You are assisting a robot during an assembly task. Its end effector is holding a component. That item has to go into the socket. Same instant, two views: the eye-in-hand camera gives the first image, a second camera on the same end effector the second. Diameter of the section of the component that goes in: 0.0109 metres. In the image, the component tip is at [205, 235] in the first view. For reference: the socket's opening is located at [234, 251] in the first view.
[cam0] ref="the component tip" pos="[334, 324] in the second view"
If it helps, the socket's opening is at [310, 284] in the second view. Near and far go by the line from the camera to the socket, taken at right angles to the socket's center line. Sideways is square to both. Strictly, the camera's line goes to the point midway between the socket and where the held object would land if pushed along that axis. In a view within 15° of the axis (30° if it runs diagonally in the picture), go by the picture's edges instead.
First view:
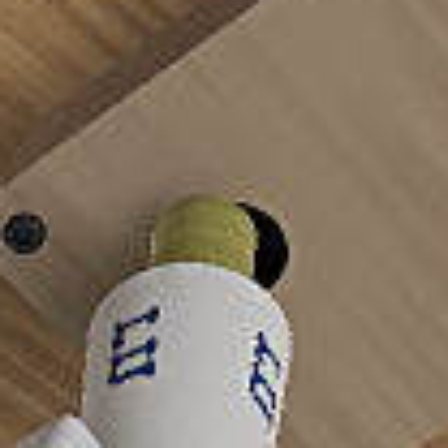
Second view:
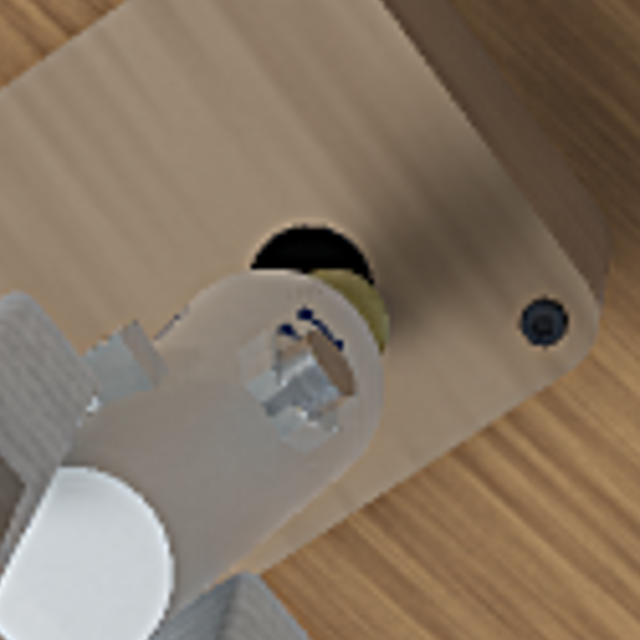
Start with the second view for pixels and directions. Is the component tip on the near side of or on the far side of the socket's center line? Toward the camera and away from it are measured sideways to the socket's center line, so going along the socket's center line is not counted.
far side

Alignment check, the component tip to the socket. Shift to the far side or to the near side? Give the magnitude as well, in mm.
near side, 1.4 mm

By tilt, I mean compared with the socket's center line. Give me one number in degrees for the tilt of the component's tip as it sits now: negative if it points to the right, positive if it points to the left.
-6.3°

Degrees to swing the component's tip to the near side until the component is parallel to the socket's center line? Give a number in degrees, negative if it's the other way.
3.9

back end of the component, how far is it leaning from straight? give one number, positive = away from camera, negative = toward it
-3.9°
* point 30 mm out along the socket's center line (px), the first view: [194, 392]
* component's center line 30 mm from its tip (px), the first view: [182, 405]
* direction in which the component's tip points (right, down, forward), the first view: [-0.12, -0.44, 0.89]
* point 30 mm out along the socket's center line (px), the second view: [234, 407]
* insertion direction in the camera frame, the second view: [0.05, -0.13, 0.99]
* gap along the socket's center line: 2.2 mm
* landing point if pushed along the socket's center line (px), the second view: [338, 316]
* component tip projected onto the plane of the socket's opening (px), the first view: [208, 226]

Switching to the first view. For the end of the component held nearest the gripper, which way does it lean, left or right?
right

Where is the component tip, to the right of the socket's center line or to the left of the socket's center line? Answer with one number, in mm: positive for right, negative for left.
-3.5

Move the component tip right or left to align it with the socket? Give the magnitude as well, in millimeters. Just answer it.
right, 3.5 mm
